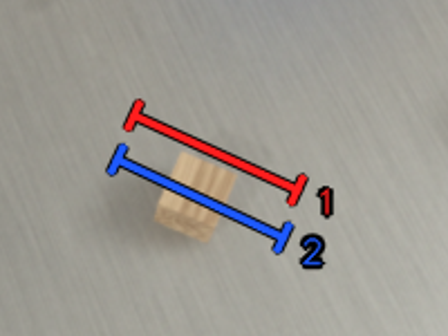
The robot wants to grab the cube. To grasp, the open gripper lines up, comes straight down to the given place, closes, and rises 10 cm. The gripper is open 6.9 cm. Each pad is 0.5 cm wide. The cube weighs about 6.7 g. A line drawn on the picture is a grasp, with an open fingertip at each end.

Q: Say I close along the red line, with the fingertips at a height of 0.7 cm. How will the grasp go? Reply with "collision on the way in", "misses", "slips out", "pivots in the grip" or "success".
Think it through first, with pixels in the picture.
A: Open fingertips: [133, 115] and [297, 190]
Way in: clear.
Between the pads: nothing. They close 0.8 cm to the side of it.
Answer: misses
